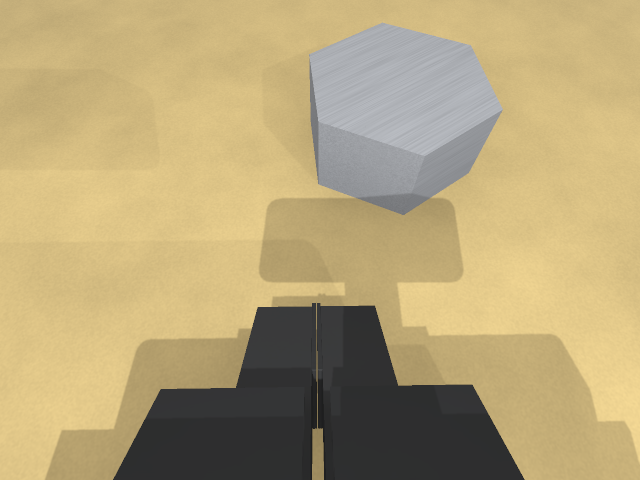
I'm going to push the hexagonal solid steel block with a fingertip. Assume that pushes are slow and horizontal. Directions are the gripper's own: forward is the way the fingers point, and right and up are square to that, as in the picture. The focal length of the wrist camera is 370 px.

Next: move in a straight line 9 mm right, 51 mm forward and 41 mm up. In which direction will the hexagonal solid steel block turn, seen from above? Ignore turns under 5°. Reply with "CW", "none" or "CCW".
CW

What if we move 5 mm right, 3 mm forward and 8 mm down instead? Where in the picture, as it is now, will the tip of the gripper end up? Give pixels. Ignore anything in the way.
[335, 346]
